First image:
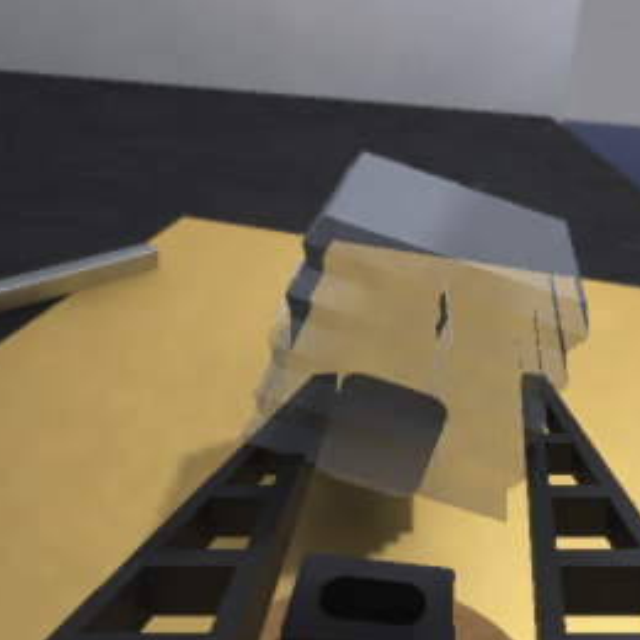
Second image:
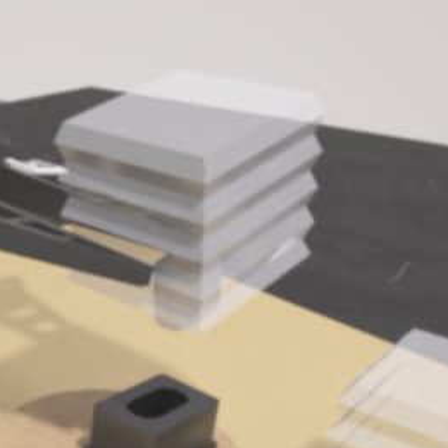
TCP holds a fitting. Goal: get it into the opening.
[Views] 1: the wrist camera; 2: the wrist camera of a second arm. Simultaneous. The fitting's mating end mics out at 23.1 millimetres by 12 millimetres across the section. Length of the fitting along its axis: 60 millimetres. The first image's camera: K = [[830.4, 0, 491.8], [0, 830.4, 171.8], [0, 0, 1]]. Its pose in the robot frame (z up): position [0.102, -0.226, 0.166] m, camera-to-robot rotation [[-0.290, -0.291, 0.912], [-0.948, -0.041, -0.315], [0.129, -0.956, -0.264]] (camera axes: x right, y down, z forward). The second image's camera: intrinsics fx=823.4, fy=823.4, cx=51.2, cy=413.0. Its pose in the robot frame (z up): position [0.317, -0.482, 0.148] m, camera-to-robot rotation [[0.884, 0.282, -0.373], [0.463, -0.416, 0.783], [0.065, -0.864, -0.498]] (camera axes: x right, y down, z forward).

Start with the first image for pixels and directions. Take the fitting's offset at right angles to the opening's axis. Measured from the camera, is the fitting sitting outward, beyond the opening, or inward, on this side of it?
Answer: Outward

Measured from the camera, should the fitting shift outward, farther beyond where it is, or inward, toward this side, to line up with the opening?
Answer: Inward

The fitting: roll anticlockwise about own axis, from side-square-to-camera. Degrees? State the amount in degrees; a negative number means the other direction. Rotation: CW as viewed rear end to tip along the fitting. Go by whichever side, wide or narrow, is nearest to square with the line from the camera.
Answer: 5

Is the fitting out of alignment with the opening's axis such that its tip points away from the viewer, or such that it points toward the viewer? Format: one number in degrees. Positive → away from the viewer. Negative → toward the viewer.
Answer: 1

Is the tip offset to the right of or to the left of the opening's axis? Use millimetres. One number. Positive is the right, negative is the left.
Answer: -4

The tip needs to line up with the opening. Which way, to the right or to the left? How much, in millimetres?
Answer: Right, 4 mm
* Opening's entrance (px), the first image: [372, 600]
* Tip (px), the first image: [368, 470]
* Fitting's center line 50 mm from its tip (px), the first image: [445, 264]
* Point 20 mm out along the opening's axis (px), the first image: [381, 523]
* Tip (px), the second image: [187, 312]
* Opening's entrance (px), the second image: [157, 402]
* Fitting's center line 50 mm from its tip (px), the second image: [189, 147]
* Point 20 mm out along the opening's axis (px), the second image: [166, 345]
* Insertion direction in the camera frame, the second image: [-0.07, 0.86, 0.50]
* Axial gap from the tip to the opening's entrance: 31 mm
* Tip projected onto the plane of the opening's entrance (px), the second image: [173, 402]
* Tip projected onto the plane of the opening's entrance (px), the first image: [355, 588]

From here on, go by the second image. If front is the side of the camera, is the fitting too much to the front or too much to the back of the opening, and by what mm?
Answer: Too much to the back, 2 mm.

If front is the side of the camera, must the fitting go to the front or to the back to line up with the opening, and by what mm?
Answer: To the front, 2 mm.
